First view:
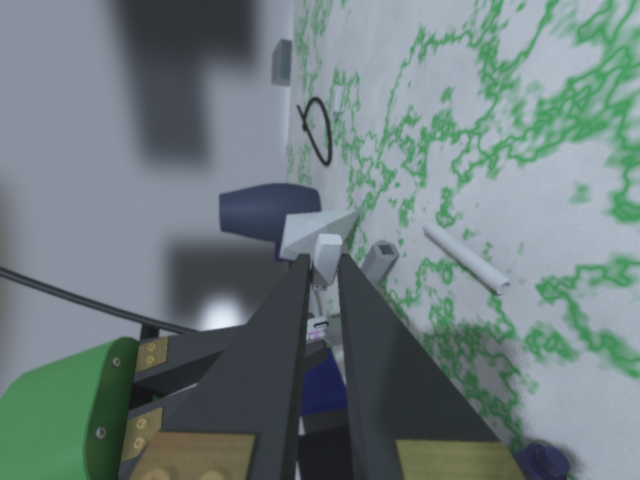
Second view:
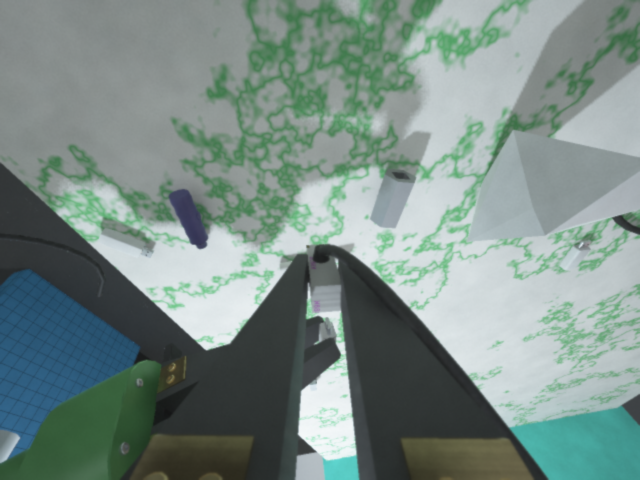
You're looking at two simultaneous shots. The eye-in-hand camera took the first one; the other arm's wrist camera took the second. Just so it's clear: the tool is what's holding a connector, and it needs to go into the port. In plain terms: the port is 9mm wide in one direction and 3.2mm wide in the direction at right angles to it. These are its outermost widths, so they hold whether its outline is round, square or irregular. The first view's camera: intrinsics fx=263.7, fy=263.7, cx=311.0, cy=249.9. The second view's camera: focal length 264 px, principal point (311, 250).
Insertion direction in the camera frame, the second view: [-0.03, -0.86, -0.51]
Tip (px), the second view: (328, 322)
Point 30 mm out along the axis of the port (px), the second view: (321, 327)
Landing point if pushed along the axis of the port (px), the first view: (320, 318)
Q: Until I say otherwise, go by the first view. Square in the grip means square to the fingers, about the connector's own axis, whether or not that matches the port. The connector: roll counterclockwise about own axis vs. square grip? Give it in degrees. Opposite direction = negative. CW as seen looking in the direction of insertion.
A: 6
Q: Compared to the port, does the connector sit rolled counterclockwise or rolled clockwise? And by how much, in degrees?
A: Clockwise, 9°
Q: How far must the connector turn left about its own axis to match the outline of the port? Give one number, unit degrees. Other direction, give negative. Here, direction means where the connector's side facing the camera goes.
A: -9
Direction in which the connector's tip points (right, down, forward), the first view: [-0.13, 0.75, 0.65]
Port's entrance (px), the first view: (321, 324)
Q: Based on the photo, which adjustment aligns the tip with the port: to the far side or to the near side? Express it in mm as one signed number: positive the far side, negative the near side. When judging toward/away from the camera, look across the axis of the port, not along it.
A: -3.9
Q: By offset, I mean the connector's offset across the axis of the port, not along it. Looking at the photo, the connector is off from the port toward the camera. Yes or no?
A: No
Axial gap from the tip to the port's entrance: 27.4 mm
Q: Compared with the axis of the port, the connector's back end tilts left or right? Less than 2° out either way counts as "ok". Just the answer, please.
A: Right
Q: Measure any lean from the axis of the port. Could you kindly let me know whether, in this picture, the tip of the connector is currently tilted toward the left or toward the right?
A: The tip is tilted toward the left.
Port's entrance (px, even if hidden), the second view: (321, 285)
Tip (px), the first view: (319, 289)
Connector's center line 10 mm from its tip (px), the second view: (327, 332)
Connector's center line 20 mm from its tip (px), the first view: (325, 260)
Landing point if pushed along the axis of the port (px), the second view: (328, 284)
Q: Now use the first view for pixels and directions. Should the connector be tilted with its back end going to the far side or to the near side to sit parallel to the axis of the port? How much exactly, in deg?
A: Near side, 2°
